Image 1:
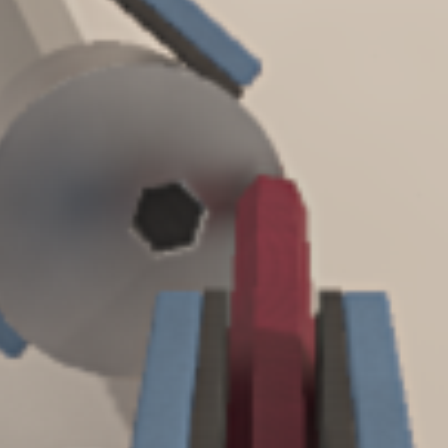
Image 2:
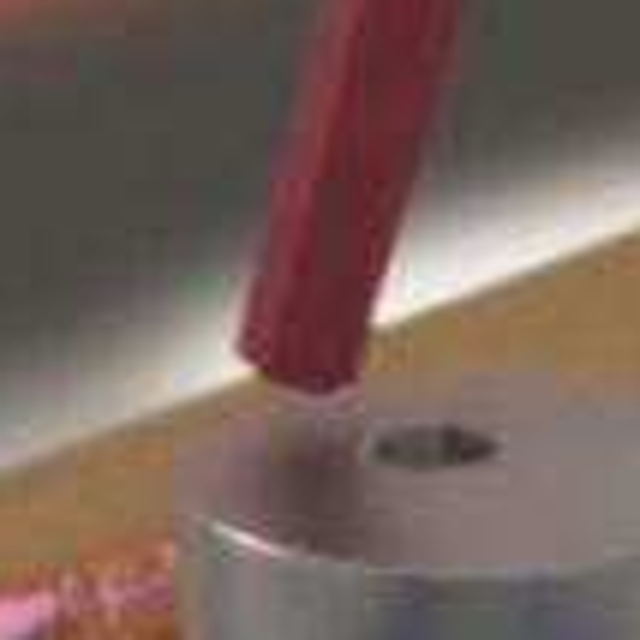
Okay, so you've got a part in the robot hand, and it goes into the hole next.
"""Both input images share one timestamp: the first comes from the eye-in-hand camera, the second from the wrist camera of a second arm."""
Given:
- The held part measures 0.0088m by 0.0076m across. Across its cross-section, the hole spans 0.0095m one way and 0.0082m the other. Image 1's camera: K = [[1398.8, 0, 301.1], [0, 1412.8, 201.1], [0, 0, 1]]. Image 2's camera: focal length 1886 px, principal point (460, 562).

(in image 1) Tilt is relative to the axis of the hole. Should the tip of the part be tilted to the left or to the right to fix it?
The tip should be tilted to the left.
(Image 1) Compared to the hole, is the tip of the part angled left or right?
Right.
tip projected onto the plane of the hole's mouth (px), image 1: (267, 199)
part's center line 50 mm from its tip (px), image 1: (272, 414)
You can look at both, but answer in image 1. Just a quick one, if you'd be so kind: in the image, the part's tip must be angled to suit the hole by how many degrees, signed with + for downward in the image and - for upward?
+11.1°
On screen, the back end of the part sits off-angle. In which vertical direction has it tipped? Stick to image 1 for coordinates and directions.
Down
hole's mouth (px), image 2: (432, 446)
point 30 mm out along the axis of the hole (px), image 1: (210, 277)
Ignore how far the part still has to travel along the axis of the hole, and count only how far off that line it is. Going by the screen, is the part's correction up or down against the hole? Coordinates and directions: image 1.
The correction is down on the screen.
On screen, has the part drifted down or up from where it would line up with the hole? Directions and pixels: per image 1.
Up
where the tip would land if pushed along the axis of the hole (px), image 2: (294, 410)
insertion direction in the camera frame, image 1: [-0.24, -0.19, 0.95]
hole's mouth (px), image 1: (168, 218)
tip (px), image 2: (293, 373)
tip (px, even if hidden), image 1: (272, 203)
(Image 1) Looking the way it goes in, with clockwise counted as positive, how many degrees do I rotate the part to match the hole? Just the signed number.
-17.1
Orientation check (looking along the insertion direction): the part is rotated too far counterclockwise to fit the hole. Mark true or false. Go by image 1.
False
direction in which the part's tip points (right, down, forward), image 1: [-0.02, -0.38, 0.92]
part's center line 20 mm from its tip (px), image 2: (369, 92)
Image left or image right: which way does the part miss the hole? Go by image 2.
Image left
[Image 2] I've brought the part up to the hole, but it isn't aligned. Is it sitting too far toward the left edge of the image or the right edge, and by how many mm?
The left edge, 9.3 mm
